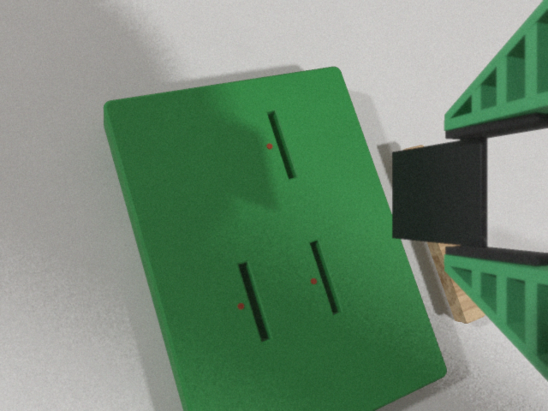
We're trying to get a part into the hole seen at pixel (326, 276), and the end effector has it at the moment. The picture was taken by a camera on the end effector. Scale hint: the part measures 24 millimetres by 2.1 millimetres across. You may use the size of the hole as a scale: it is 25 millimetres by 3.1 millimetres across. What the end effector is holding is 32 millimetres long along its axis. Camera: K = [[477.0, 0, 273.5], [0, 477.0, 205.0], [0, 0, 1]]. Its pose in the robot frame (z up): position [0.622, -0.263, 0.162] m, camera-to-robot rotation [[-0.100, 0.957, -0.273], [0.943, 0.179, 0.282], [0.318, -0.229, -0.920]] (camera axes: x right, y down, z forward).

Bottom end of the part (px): [395, 195]
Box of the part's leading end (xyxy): [391, 151, 398, 238]
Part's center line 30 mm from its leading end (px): [477, 192]
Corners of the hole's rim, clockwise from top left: [310, 242], [318, 239], [342, 312], [334, 315]
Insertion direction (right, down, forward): [-0.32, 0.23, 0.92]
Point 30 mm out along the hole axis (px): [371, 267]
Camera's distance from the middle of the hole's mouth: 16.2 cm
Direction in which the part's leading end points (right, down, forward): [-0.37, 0.00, 0.93]
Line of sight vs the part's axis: 36°
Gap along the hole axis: 35.3 mm
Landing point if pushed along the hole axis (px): [339, 220]
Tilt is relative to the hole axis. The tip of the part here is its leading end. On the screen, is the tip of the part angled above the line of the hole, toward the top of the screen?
Yes
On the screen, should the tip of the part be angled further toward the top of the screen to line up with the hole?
No
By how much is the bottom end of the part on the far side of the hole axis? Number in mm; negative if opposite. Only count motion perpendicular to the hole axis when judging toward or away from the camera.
11.8
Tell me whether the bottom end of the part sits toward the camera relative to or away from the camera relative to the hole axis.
Away
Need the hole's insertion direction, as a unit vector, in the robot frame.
[0.00, 0.00, -1.00]
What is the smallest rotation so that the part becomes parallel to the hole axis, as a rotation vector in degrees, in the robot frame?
[5, -13, 0]
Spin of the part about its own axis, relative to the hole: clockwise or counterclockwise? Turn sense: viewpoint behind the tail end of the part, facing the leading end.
Clockwise
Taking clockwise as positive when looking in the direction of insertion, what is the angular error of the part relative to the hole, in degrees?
14°
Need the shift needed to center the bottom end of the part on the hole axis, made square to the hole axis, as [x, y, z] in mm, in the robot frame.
[20.1, -3.4, 0.0]
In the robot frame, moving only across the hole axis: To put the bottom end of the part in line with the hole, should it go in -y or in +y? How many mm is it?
-y, 3.4 mm
